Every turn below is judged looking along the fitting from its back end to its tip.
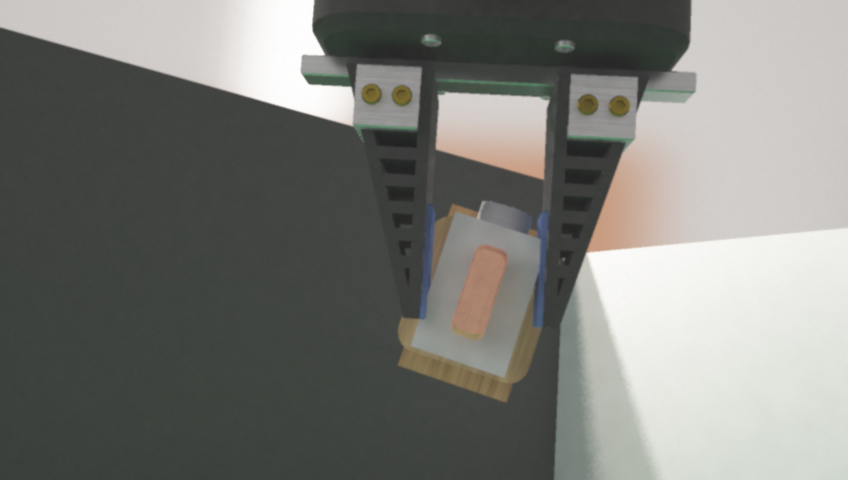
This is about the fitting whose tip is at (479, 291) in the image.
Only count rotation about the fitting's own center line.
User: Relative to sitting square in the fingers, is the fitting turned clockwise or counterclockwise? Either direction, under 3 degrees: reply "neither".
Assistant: Counterclockwise
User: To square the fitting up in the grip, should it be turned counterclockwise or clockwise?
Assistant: Clockwise
